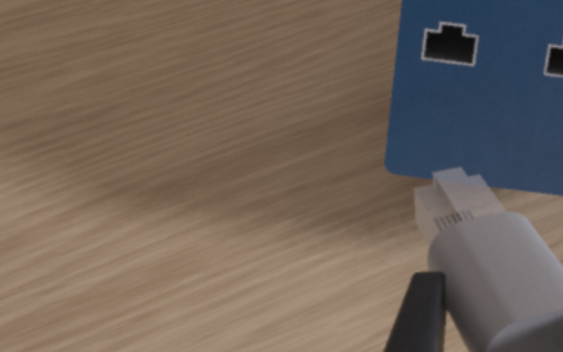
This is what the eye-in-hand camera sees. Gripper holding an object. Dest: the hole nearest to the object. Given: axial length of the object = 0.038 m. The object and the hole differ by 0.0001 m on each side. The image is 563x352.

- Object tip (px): (447, 197)
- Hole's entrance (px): (449, 47)
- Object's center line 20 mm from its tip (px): (491, 267)
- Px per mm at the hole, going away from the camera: 3.9
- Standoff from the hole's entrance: 62.7 mm
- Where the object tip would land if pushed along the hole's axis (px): (457, 62)

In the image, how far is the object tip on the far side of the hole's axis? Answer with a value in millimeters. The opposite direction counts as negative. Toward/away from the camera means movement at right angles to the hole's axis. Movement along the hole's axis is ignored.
3.7

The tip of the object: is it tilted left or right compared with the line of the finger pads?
Left

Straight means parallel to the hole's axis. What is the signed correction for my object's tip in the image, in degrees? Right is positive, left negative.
21°

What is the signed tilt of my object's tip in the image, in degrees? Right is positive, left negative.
-21°

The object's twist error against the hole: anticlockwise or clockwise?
The twist error is anticlockwise.

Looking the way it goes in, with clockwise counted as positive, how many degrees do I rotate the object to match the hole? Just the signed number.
+9

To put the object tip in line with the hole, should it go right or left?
Left

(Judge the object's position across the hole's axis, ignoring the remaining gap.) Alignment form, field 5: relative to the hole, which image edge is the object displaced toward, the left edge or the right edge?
Right edge
